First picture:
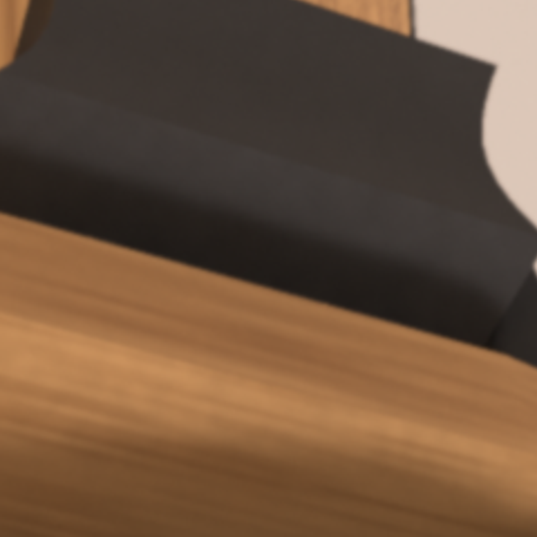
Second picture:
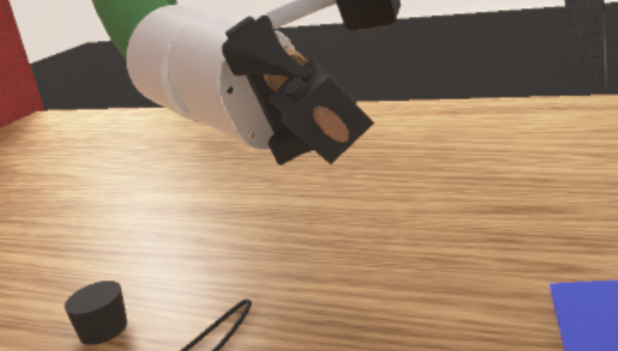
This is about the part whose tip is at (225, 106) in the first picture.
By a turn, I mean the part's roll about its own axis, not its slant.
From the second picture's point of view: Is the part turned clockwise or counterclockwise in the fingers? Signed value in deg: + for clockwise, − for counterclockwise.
-20
